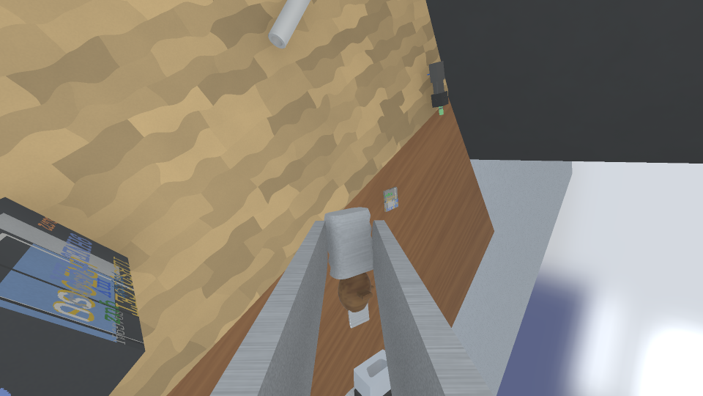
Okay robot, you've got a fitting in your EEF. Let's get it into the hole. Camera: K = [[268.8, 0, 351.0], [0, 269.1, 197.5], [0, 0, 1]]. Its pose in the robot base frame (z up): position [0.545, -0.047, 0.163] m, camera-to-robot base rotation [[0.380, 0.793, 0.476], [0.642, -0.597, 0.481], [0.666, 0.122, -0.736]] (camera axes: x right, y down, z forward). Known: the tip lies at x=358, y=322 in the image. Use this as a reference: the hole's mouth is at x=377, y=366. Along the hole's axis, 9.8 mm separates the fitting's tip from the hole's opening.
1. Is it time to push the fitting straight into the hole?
Not yet. Tilt the fitting's rear end 4° right and 5° to the near side, pivoting on its tip. Turn it 7° counterclockwise, as seen from its rear end. Shift the fitting 6.2 mm right and 9.0 mm to the near side. Then push it straight in.
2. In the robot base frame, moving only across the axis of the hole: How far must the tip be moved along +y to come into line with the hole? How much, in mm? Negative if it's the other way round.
-1.7
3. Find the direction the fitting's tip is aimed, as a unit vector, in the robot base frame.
[0.88, -0.47, 0.10]
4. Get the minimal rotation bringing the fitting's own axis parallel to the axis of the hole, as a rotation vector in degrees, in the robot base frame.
[3, 6, 0]
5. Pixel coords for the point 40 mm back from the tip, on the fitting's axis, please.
x=346, y=212
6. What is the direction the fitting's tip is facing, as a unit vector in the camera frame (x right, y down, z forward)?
[0.10, 0.99, 0.12]
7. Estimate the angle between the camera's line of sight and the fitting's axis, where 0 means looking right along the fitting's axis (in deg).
58°
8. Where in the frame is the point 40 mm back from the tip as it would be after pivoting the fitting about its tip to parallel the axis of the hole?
x=355, y=214
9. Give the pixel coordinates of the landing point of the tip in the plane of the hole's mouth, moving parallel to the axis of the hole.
x=359, y=346
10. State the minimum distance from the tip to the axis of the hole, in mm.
11.0 mm
